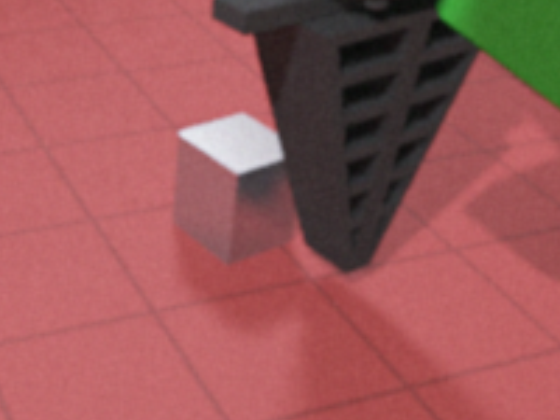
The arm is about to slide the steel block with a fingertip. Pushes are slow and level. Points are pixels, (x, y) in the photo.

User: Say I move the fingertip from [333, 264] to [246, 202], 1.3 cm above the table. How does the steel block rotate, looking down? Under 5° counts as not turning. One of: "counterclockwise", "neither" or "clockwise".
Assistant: neither
